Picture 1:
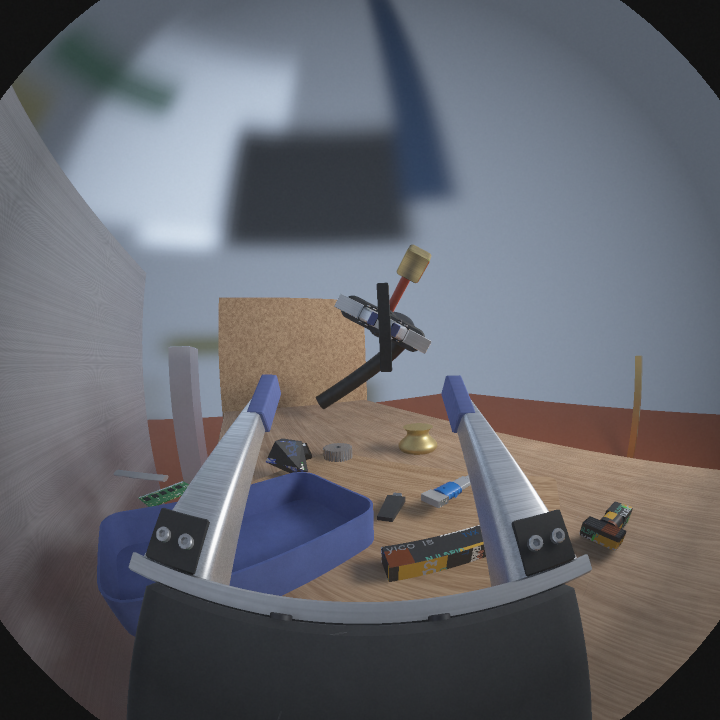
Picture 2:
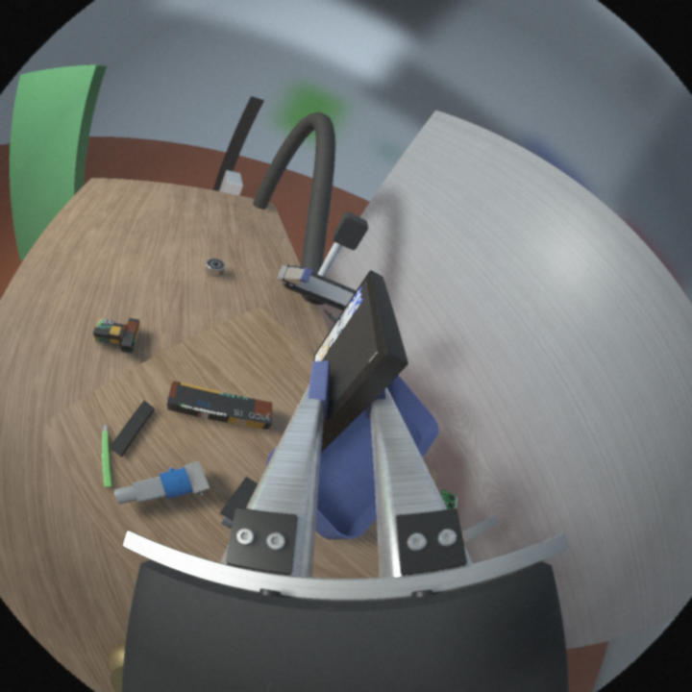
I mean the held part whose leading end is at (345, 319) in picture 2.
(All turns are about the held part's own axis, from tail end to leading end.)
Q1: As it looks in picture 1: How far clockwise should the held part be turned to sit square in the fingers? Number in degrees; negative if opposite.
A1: +30.0
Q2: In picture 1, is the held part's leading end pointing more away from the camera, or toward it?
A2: Toward
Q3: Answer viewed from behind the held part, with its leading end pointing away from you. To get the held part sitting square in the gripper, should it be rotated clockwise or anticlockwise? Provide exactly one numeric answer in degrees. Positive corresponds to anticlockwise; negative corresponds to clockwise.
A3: +30.0
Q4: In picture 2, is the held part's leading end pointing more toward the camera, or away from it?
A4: Away
